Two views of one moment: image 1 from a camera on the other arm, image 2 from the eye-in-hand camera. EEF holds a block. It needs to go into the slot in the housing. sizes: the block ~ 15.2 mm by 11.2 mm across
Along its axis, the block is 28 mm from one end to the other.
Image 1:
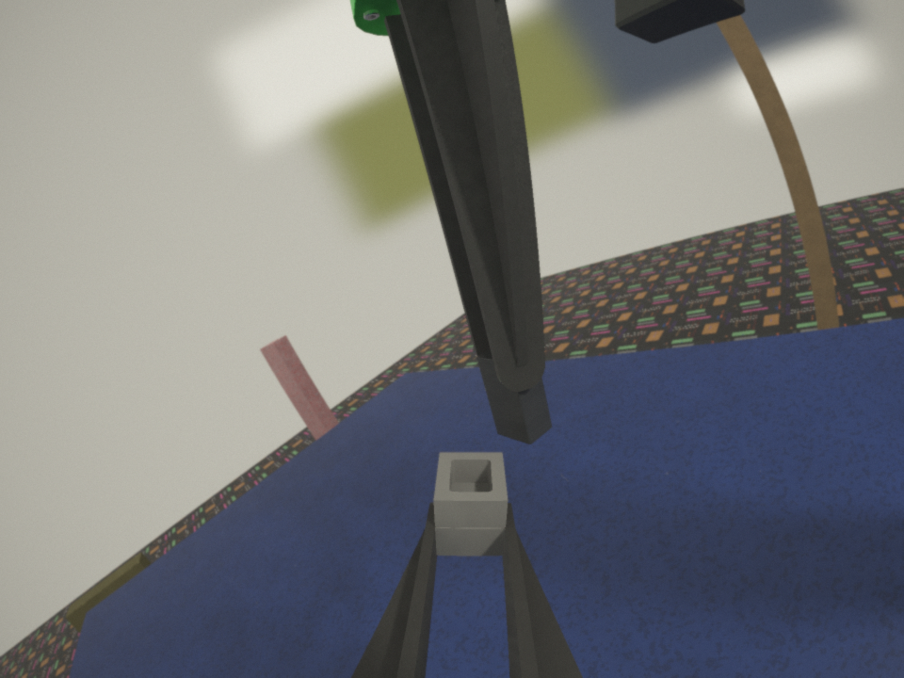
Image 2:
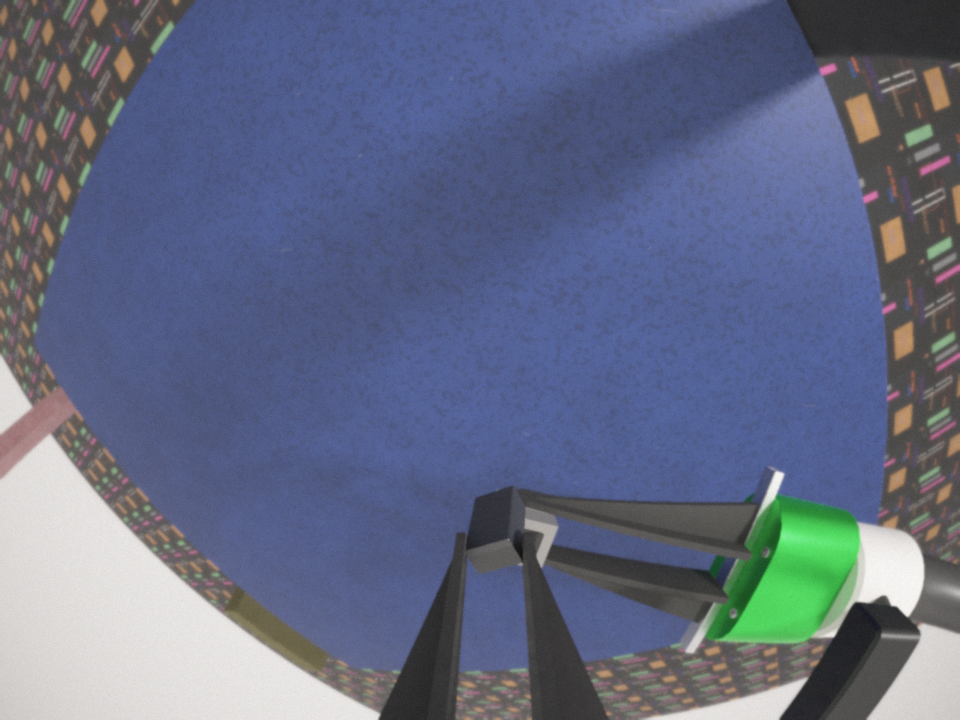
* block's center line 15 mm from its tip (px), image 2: (496, 530)
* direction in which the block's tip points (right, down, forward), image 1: [0.27, 0.92, 0.27]
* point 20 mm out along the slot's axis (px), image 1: (471, 417)
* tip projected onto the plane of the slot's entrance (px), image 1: (523, 450)
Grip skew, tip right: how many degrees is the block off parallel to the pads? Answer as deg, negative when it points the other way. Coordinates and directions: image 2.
5
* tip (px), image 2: (500, 502)
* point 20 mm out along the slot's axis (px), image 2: (522, 568)
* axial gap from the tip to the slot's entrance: 7.7 mm
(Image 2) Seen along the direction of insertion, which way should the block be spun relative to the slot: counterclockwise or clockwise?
It should be spun clockwise.
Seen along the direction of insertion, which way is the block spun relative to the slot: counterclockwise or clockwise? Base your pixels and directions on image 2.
It's spun counterclockwise.
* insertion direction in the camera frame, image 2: [0.03, -0.08, 1.00]
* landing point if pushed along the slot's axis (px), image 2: (500, 494)
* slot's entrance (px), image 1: (470, 474)
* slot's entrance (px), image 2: (519, 541)
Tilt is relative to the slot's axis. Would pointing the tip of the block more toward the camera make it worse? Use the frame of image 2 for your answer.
Yes
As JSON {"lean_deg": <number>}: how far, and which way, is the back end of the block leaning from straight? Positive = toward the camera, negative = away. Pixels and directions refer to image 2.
{"lean_deg": -14}
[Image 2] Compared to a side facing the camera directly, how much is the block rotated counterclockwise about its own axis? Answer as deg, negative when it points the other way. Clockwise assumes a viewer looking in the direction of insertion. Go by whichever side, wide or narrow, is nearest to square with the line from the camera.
30
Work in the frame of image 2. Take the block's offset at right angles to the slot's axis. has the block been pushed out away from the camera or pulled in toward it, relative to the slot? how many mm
pulled in toward the camera, 21.1 mm
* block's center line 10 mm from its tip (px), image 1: (518, 404)
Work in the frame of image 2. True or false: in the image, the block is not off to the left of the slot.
False
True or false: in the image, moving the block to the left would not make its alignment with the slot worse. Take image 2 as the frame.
False
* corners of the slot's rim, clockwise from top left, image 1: (451, 459), (490, 459), (492, 491), (448, 491)
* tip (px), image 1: (524, 430)
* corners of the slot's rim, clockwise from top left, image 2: (504, 523), (545, 533), (534, 559), (494, 550)
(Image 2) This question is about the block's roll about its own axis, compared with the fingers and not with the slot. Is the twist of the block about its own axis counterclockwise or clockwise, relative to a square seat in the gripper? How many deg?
25° counterclockwise
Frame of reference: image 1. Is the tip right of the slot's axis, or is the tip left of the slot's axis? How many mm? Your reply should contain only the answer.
16.2 mm right
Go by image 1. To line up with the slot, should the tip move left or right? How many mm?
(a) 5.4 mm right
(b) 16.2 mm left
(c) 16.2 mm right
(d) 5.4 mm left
b
